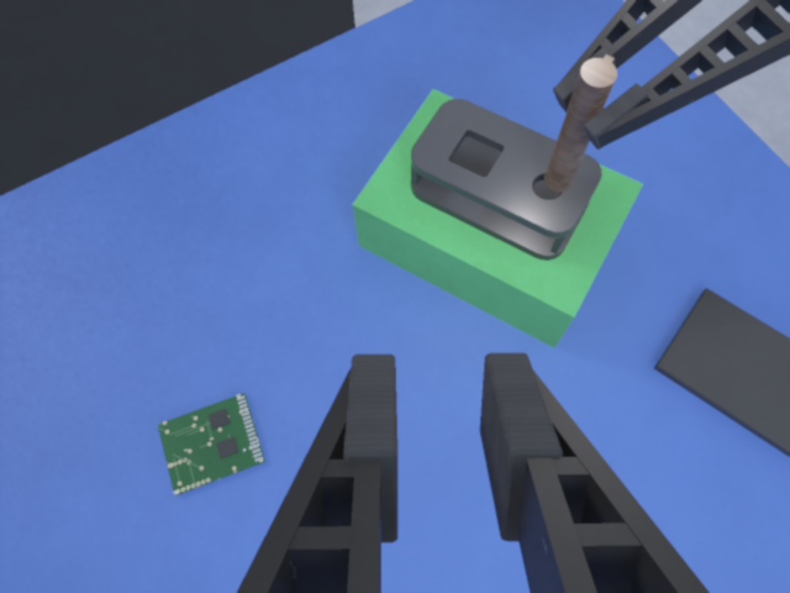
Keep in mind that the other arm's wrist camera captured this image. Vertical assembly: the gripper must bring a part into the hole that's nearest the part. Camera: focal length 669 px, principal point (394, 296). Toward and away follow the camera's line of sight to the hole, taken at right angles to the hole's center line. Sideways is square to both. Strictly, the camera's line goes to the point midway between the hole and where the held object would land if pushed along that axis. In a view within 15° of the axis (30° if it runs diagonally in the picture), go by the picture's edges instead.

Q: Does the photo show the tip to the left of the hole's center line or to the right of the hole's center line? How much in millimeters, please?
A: Right, 3 mm
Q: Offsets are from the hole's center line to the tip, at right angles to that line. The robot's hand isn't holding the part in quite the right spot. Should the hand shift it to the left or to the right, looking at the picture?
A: It should shift it to the left.
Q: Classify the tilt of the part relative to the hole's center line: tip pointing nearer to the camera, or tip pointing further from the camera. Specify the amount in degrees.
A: Further, 2°
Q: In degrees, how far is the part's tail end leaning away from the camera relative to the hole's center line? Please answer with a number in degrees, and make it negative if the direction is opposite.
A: -2
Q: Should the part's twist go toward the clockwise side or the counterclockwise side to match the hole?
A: counterclockwise
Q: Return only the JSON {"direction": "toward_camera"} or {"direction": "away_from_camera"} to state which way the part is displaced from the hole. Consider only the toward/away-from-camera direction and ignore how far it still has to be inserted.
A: {"direction": "away_from_camera"}
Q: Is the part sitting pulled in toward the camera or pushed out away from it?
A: Pushed out away from the camera, 2 mm.
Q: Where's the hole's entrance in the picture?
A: (547, 186)
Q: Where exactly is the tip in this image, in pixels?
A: (558, 179)
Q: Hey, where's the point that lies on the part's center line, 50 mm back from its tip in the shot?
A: (586, 104)
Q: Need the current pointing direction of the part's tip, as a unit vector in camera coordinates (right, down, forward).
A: [0.03, 0.35, 0.94]
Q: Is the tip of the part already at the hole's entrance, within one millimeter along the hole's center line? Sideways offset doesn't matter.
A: No
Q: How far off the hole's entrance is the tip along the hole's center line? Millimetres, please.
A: 4 mm
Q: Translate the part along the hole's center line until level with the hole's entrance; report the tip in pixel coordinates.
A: (556, 184)
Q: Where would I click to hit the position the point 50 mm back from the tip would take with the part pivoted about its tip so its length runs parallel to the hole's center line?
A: (588, 99)
